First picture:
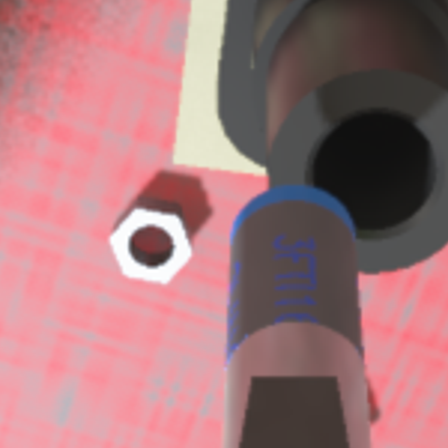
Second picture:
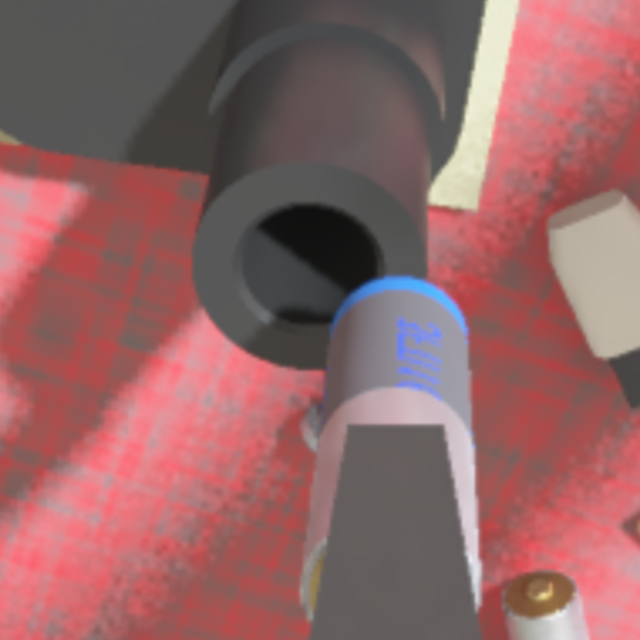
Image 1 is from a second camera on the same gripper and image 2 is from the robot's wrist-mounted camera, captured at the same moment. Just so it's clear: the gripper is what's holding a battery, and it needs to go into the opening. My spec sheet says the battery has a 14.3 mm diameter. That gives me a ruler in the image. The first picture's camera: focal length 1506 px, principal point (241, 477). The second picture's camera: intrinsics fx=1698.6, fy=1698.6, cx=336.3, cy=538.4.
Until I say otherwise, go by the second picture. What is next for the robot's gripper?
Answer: Tilt the battery's rear end 8.1° away from the camera, pivoting on its tip. Move the battery 10.3 mm left and 1.9 mm away from the camera. Then guide it straight in.
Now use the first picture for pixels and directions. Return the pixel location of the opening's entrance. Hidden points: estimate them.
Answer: (374, 175)
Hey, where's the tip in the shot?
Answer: (292, 238)
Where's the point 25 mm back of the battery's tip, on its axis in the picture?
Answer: (295, 369)
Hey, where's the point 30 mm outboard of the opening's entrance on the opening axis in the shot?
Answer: (392, 281)
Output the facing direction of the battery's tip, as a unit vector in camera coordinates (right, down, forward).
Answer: [0.01, -0.66, 0.75]
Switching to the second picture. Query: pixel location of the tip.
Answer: (398, 340)
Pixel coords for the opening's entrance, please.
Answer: (309, 270)
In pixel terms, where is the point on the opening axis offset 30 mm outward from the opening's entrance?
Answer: (290, 421)
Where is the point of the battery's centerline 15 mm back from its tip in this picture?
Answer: (396, 402)
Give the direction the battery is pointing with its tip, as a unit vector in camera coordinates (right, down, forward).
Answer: [0.04, -0.50, 0.86]
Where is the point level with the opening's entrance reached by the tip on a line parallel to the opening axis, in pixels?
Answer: (401, 263)
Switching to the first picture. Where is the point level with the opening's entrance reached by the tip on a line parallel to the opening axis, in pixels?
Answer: (290, 184)
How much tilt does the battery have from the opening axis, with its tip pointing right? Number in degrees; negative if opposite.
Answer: 1.3
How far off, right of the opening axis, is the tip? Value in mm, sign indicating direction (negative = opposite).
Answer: -10.5
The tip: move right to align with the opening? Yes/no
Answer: Yes
